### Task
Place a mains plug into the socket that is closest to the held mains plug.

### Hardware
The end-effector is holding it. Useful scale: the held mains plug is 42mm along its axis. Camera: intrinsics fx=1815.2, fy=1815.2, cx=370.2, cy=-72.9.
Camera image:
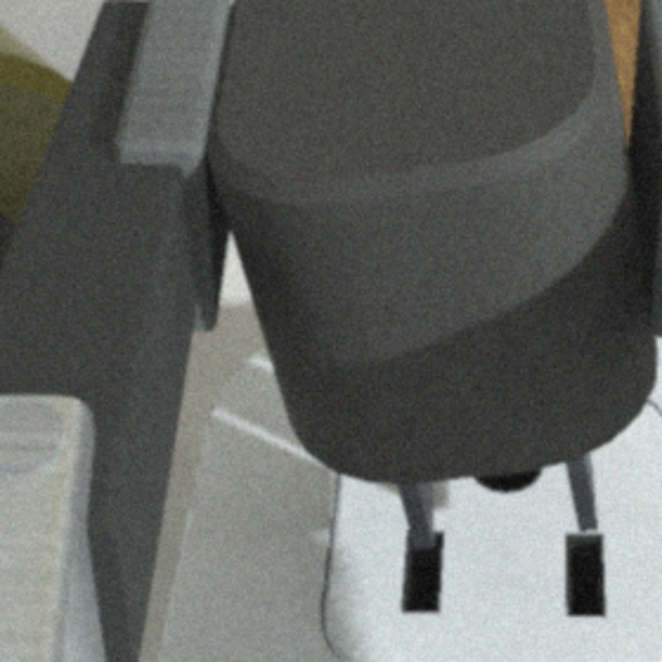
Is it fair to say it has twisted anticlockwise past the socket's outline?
Yes
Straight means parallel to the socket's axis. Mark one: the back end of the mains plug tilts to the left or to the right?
left
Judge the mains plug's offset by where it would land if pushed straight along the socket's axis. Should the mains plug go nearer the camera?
Yes
